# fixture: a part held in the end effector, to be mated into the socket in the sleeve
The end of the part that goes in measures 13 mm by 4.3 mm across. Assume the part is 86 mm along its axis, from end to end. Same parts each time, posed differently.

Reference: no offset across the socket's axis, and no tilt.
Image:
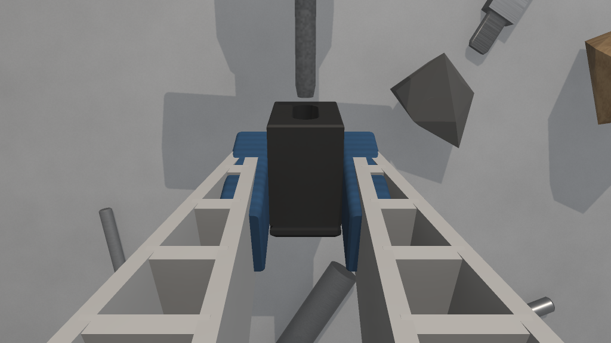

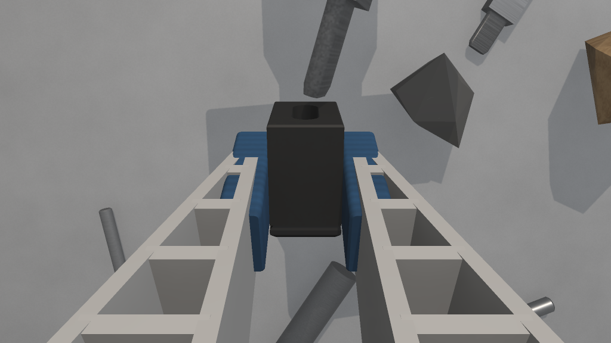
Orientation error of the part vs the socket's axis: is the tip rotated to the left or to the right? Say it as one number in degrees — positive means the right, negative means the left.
-16

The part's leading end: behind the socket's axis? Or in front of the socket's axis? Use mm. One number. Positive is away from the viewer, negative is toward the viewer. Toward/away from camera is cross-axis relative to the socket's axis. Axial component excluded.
5
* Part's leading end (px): (314, 94)
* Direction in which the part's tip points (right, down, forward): [-0.28, 0.91, 0.30]
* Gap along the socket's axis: 3 mm

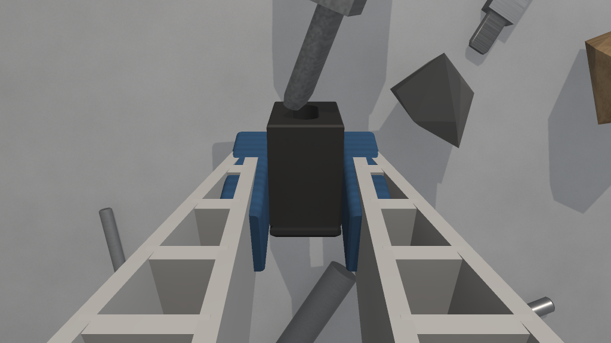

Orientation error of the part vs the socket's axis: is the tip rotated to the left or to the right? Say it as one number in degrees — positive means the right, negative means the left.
-21

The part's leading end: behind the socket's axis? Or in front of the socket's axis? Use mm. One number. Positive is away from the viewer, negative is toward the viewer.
-2
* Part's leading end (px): (295, 103)
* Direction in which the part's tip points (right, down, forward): [-0.36, 0.84, 0.41]
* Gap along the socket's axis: 2 mm

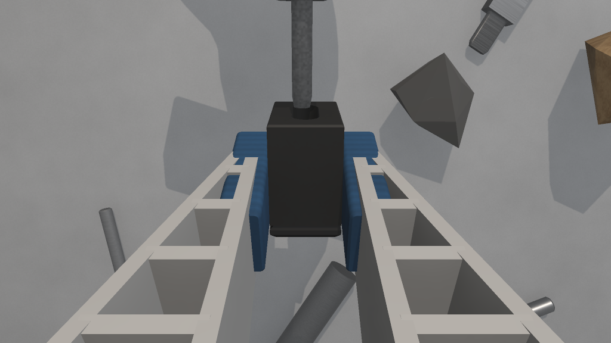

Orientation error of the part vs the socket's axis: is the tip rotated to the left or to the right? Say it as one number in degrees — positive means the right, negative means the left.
0

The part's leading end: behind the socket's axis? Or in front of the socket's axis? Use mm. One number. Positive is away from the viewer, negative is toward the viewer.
0
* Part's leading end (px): (302, 103)
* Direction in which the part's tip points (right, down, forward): [0.00, 0.94, 0.35]
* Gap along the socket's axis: 2 mm

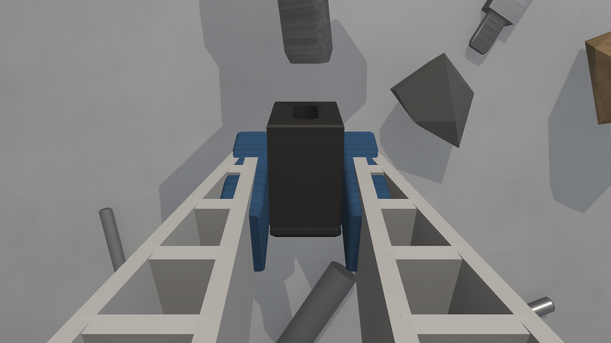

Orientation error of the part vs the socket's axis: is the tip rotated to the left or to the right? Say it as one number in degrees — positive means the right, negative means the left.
7

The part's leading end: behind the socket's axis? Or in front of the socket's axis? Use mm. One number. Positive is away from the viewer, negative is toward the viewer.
-3
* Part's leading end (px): (309, 62)
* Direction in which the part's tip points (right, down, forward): [0.12, 0.93, 0.35]
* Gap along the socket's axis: 11 mm

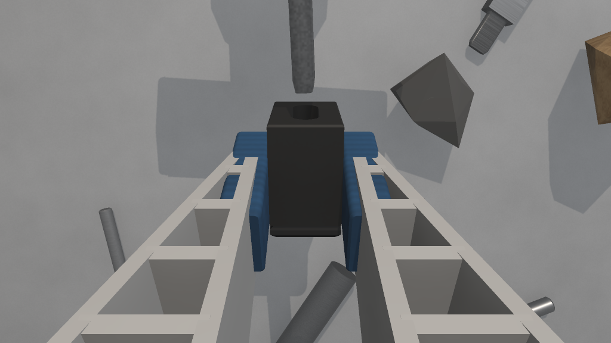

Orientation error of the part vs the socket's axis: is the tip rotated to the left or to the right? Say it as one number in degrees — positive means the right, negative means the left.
3

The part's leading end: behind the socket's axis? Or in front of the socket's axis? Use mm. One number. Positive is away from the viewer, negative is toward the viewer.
-6
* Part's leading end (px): (304, 90)
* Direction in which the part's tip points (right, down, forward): [0.05, 0.96, 0.28]
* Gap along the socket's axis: 6 mm

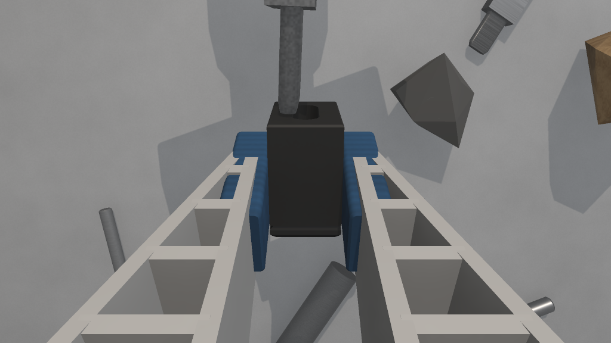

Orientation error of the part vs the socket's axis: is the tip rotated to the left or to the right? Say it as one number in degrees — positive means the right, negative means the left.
-3

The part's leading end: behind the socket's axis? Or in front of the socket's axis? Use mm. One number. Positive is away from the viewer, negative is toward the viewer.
0
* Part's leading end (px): (289, 109)
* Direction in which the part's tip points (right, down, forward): [-0.04, 0.95, 0.31]
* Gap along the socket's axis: 1 mm

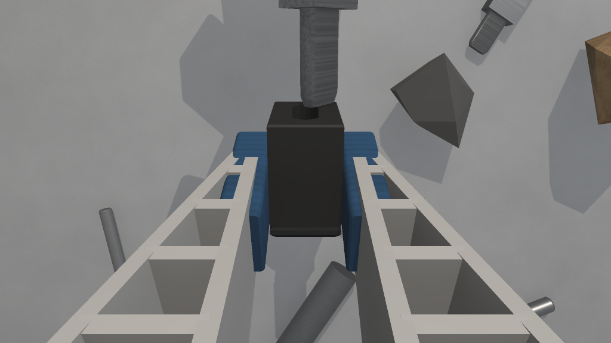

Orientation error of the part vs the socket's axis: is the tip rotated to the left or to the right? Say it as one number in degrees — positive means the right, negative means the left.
0

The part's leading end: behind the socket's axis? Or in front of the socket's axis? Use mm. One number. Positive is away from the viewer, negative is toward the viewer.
7
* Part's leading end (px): (319, 104)
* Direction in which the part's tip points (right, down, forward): [0.00, 0.95, 0.31]
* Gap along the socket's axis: 0 mm
